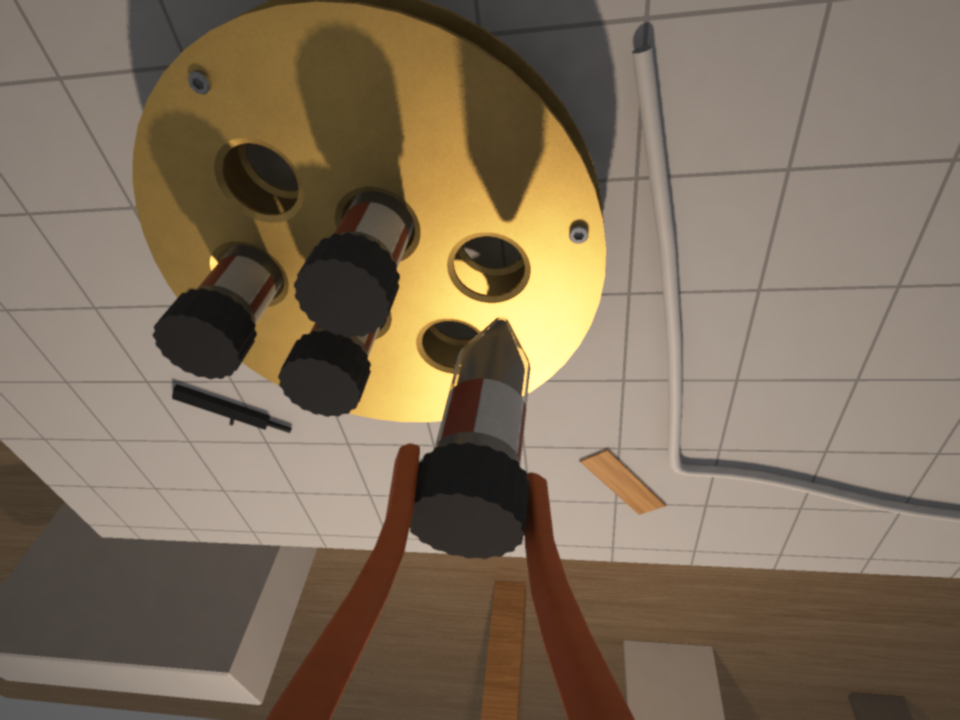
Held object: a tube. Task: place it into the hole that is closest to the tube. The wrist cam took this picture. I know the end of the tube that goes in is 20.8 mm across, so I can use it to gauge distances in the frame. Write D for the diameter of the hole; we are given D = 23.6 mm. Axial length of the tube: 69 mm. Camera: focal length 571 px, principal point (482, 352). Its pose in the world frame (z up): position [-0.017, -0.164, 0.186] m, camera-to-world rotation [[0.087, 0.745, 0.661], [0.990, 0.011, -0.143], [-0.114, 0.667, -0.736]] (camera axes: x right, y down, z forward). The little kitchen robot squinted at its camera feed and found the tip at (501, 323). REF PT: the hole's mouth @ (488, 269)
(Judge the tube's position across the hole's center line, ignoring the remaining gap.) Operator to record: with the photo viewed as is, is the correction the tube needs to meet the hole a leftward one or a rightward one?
Leftward
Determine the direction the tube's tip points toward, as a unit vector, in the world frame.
[-0.01, 0.03, -1.00]
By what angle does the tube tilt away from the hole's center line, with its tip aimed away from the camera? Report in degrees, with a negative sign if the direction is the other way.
-0.8
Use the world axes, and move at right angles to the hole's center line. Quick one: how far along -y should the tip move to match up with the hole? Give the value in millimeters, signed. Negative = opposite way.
+5.9
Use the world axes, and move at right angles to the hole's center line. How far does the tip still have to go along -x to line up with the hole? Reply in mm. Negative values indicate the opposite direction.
+4.7
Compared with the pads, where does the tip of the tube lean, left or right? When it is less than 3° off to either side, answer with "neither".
Right
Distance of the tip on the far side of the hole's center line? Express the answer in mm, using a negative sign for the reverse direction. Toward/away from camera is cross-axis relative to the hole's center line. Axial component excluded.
+3.4
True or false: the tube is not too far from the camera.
False
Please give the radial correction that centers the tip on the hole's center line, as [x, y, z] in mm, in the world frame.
[-4.7, -5.9, 0.0]
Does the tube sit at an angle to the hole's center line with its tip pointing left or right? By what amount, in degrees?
Right, 1.4°
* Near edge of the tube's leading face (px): (502, 317)
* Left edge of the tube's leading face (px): (493, 322)
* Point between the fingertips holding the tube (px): (472, 465)
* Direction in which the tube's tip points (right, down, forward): [0.14, -0.67, 0.73]
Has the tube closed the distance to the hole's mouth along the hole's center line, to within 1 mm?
No
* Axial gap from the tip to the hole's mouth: 22.2 mm
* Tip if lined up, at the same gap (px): (480, 311)
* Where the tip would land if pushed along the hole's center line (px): (507, 281)
